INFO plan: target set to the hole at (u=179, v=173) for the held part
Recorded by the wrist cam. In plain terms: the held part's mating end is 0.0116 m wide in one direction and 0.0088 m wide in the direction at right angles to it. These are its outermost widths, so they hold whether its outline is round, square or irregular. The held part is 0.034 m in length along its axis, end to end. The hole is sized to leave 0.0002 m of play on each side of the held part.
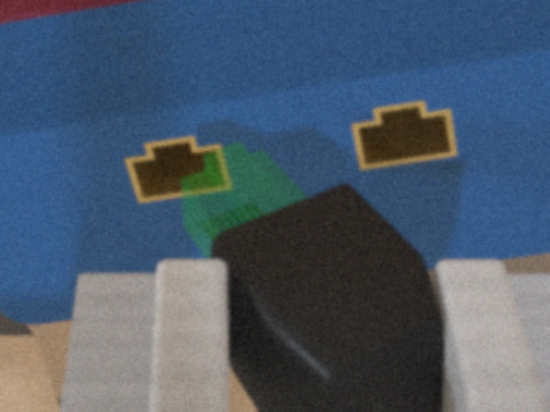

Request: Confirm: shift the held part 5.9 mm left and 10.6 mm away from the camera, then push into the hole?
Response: No. Tilt the held part's tail end 26° left and 15° away from the camera, pivoting on its leading end. Turn it 12° counterclockwise, as seen from its tail end. Then make that move, and guide it straight in.
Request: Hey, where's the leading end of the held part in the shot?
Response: (223, 186)
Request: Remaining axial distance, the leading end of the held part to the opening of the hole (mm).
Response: 11.3 mm
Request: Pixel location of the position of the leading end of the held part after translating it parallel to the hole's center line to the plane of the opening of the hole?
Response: (222, 117)
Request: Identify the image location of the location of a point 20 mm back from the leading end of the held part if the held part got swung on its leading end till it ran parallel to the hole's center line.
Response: (225, 343)
